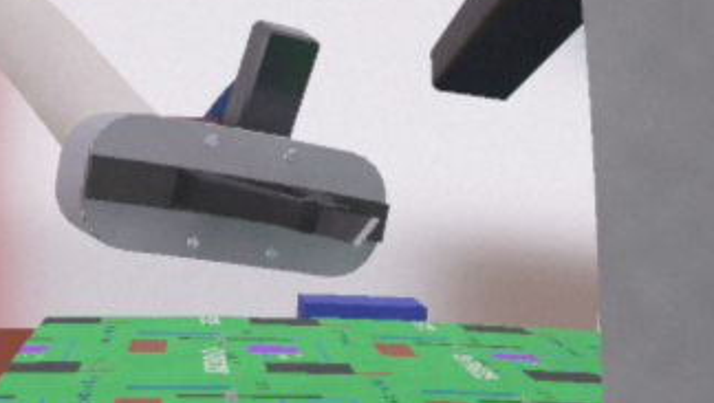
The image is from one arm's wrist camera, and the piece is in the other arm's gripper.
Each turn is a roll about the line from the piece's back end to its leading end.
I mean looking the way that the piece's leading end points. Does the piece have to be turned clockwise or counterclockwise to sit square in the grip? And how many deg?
clockwise, 29°
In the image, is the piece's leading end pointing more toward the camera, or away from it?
toward
